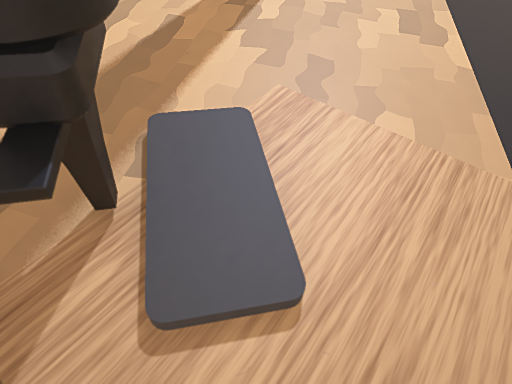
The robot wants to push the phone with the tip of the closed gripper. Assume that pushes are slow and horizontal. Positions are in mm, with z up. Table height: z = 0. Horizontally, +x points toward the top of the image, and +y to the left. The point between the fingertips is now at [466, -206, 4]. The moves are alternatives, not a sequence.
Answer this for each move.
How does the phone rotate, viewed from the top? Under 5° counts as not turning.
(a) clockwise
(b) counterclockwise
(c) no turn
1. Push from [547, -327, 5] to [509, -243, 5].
b
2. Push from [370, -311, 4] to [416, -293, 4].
c
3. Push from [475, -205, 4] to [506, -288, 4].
a
